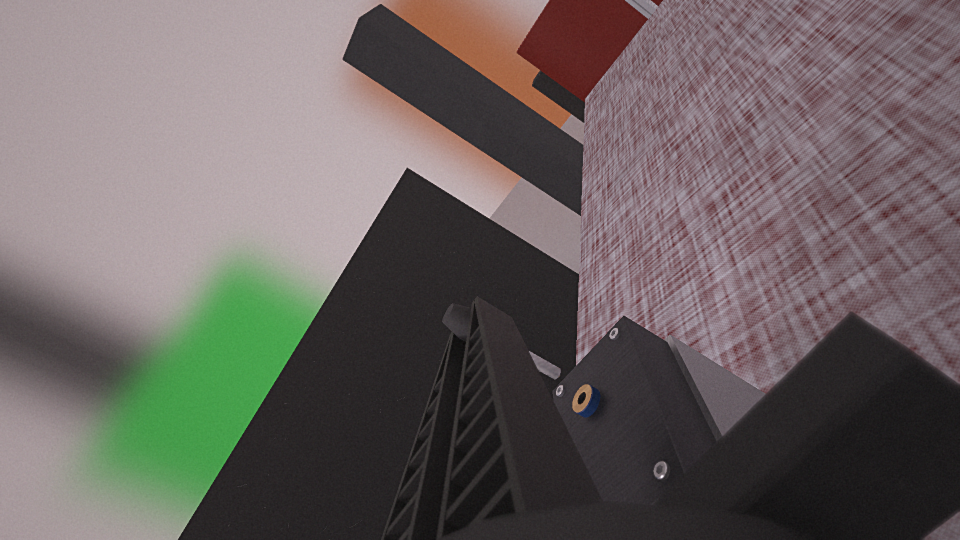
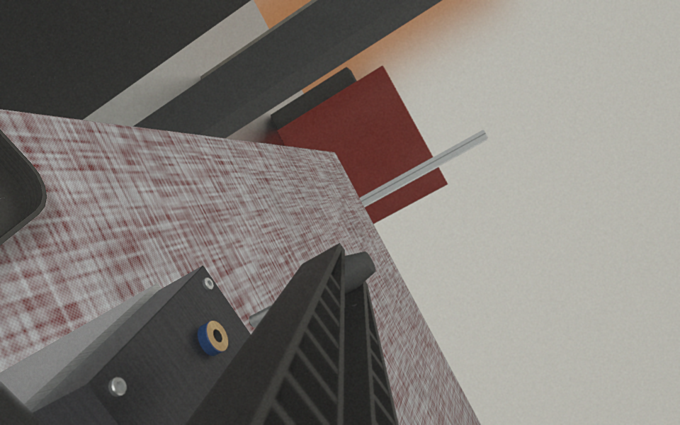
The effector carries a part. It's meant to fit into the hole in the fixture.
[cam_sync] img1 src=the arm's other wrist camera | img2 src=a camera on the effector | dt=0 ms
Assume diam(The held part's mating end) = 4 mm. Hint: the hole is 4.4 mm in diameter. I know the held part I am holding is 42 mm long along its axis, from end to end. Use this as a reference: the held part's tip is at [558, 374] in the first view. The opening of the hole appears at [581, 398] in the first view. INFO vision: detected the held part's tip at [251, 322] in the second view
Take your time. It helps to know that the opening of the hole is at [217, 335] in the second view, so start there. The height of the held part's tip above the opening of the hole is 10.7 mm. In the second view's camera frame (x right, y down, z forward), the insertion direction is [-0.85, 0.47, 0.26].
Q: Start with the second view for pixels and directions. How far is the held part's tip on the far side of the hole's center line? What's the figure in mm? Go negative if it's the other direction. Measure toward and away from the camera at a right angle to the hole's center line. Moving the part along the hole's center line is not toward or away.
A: +3.0
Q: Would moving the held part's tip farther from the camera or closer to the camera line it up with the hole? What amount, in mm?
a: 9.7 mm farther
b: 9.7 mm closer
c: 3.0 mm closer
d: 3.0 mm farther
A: c
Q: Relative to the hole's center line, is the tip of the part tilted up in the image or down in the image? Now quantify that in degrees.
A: 0°
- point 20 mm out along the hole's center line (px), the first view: [531, 370]
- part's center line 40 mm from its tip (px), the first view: [453, 316]
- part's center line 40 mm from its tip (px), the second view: [363, 264]
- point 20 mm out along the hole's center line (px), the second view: [270, 308]
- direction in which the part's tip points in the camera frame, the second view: [-0.85, 0.47, 0.26]
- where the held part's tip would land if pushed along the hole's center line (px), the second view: [224, 336]
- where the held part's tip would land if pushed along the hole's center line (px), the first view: [584, 389]
